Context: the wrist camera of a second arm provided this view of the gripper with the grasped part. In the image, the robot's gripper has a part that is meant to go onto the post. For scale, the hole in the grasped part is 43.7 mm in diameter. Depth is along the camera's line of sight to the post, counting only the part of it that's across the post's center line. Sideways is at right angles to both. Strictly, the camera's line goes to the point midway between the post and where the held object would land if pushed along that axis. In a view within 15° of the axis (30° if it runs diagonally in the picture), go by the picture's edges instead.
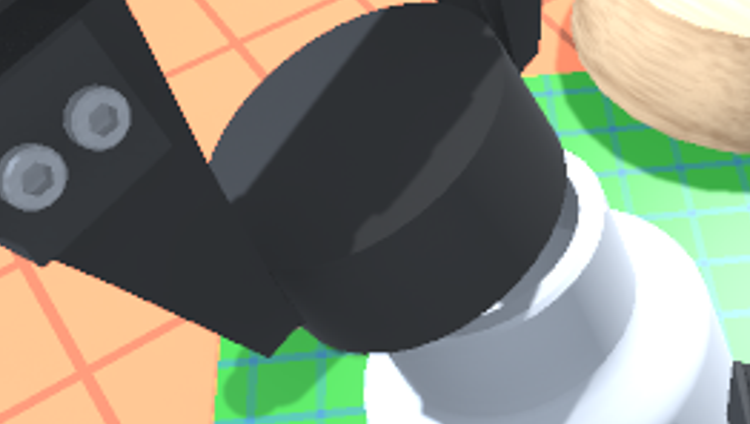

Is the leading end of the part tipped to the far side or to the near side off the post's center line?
far side
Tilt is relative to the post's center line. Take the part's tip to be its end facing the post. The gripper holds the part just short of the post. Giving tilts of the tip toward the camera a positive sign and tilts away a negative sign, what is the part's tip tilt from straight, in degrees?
-2°
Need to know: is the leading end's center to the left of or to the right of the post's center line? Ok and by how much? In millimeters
5.6 mm left
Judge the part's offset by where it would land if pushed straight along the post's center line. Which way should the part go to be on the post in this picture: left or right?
right
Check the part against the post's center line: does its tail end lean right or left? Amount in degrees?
7° left
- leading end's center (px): (422, 216)
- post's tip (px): (472, 232)
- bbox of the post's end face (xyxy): [353, 141, 597, 338]
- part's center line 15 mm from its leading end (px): (373, 156)
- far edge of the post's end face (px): (433, 164)
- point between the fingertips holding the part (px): (399, 189)
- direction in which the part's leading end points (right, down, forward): [0.41, 0.61, 0.68]
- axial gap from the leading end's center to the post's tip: 6.1 mm
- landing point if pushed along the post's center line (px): (437, 242)
